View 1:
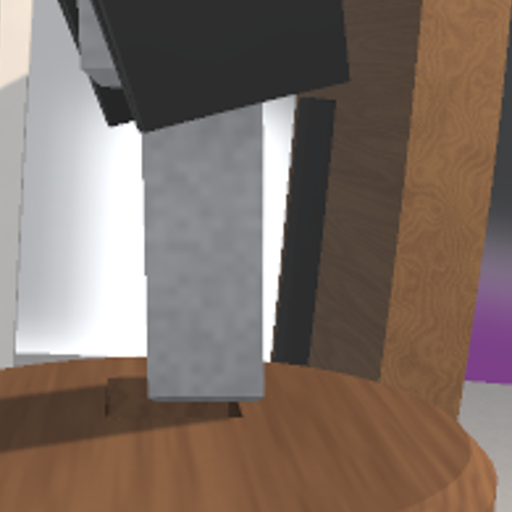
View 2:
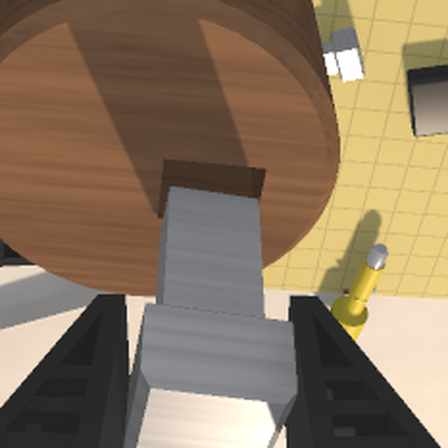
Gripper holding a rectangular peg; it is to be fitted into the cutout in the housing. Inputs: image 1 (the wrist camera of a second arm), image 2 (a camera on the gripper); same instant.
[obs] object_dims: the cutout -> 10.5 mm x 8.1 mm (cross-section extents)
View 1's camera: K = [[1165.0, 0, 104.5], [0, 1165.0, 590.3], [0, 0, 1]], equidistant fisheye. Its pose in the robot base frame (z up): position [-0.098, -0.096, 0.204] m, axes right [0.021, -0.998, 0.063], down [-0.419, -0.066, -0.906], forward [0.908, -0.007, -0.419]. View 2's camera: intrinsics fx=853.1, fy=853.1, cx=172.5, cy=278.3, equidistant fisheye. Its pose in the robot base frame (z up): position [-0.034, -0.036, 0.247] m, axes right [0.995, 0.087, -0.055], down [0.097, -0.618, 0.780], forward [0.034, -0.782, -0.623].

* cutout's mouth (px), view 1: (170, 395)
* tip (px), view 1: (206, 384)
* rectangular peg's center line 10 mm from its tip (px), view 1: (204, 224)
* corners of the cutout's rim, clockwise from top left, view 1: (107, 377), (228, 375), (243, 416), (104, 419)
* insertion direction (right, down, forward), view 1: [0.03, 0.91, 0.41]
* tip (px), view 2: (208, 214)
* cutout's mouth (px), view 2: (210, 194)
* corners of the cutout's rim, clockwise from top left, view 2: (163, 158), (266, 168), (254, 227), (157, 218)
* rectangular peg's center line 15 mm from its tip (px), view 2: (207, 322)
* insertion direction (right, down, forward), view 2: [0.03, -0.72, 0.69]
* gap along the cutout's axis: 0.7 mm
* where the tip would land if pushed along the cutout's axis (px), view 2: (208, 210)
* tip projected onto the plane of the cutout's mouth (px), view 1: (206, 394)
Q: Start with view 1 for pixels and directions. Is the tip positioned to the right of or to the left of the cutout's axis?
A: right
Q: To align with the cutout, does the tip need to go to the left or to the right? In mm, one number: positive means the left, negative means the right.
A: 2.2
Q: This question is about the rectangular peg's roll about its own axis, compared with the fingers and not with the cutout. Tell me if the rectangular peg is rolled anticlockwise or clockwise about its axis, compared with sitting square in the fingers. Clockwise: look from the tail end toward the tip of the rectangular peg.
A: clockwise
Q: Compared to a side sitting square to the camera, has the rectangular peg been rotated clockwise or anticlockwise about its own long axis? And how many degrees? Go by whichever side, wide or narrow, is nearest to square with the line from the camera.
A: 0.5° clockwise
